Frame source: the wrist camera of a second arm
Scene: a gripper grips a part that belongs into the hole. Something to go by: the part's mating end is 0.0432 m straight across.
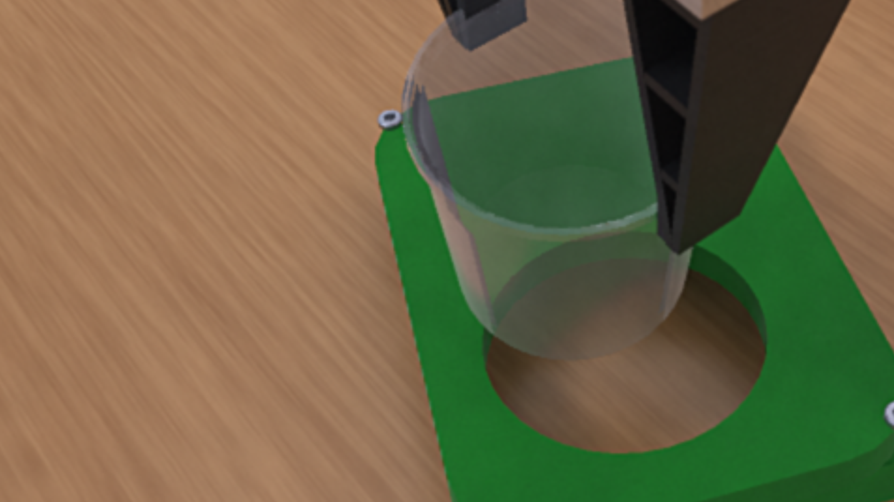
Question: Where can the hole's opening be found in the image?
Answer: x=624, y=333
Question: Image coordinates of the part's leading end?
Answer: x=572, y=256
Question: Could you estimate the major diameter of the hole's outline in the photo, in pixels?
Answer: 285 px
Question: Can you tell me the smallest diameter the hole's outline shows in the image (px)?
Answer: 220 px
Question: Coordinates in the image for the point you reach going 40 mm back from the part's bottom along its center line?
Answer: x=567, y=128
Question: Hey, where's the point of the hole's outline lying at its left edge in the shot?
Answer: x=482, y=343
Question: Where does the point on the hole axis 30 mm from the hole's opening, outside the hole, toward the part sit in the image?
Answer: x=618, y=223
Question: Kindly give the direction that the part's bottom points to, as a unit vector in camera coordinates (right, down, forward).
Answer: [-0.01, 0.65, 0.76]
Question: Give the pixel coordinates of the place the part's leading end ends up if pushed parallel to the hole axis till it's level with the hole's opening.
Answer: x=577, y=318
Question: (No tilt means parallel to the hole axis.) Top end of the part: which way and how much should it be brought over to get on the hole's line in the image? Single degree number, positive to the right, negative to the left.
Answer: -2°
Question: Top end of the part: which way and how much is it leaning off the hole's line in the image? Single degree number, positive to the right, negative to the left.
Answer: 2°
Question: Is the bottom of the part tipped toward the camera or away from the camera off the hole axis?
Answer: Away
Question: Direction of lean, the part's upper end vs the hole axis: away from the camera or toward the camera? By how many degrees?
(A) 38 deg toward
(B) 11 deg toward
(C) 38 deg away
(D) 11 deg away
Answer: B
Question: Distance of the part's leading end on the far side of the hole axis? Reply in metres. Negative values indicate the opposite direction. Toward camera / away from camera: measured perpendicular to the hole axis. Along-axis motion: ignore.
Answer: 0.0046
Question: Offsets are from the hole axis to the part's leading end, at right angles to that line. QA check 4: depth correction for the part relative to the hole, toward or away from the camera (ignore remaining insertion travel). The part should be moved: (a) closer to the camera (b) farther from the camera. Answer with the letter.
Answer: a
